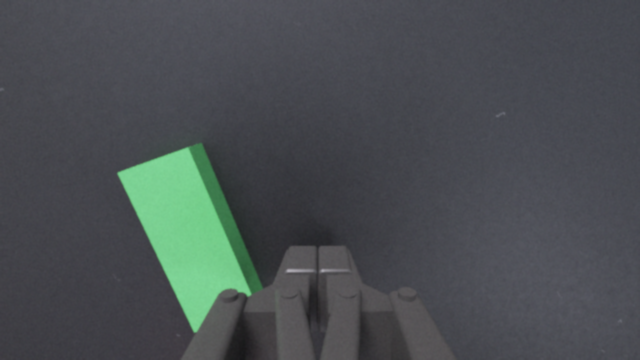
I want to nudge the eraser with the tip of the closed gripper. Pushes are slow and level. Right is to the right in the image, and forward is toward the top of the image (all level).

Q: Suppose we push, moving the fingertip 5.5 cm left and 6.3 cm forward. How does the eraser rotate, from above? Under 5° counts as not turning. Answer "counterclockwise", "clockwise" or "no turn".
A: counterclockwise
